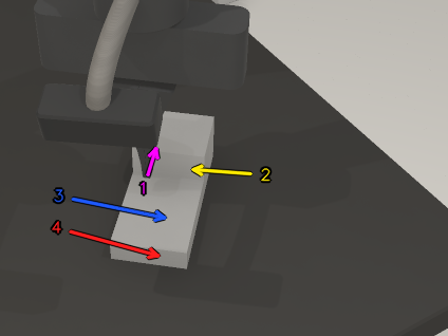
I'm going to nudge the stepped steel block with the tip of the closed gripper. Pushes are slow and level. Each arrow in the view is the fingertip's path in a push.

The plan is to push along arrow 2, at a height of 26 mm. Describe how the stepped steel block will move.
It slides along with almost no turn.
